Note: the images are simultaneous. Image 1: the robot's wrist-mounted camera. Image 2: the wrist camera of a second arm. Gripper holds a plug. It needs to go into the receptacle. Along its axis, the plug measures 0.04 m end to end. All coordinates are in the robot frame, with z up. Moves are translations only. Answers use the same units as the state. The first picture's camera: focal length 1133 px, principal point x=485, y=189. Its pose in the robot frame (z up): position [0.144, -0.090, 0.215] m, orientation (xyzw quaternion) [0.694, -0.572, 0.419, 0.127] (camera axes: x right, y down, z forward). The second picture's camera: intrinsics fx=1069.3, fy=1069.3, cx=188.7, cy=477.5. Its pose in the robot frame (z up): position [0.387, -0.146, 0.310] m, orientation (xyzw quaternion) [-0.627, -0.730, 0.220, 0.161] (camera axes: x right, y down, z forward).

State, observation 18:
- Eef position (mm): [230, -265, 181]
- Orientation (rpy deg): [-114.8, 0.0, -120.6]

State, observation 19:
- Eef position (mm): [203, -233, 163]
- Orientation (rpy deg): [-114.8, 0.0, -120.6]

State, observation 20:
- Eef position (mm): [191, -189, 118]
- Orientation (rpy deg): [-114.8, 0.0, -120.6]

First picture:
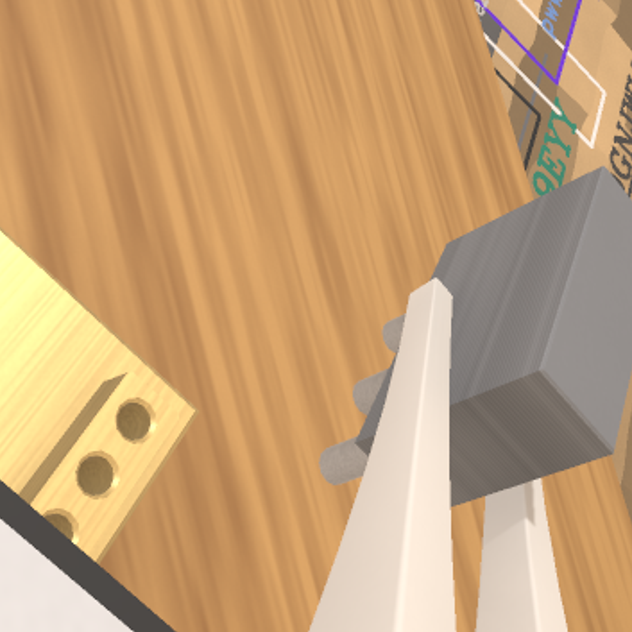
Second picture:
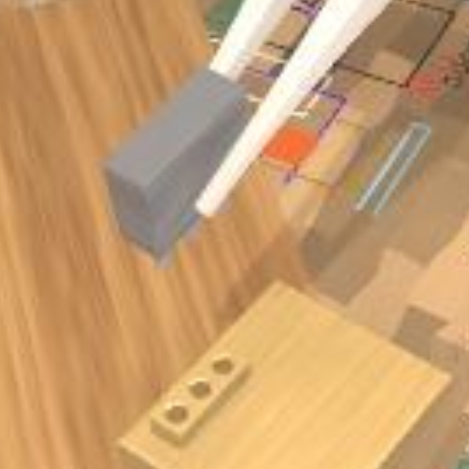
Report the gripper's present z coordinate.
118

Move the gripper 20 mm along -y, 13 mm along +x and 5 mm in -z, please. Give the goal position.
[204, -209, 113]

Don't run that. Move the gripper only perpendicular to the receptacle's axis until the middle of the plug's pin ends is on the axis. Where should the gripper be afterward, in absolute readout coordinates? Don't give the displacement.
[191, -189, 118]

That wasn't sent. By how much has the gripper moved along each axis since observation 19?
[-12, 44, -45]
